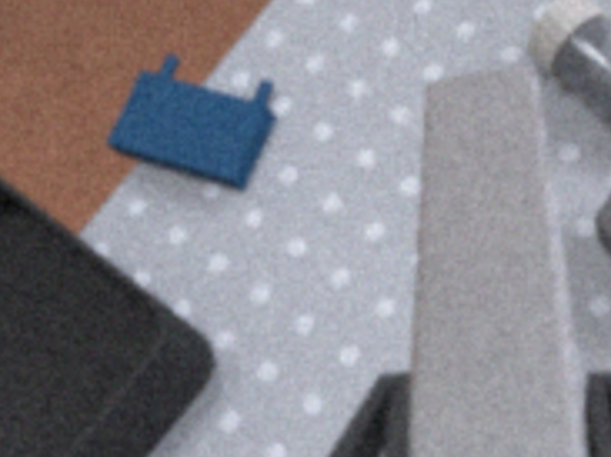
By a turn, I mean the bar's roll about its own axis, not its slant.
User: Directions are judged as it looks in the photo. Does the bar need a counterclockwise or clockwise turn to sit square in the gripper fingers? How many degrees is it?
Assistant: Clockwise, 9°

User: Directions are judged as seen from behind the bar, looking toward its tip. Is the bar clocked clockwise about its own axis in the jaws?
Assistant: No

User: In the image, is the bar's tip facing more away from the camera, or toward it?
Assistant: Away

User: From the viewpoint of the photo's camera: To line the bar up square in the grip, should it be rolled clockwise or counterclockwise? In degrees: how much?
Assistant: Clockwise, 9°
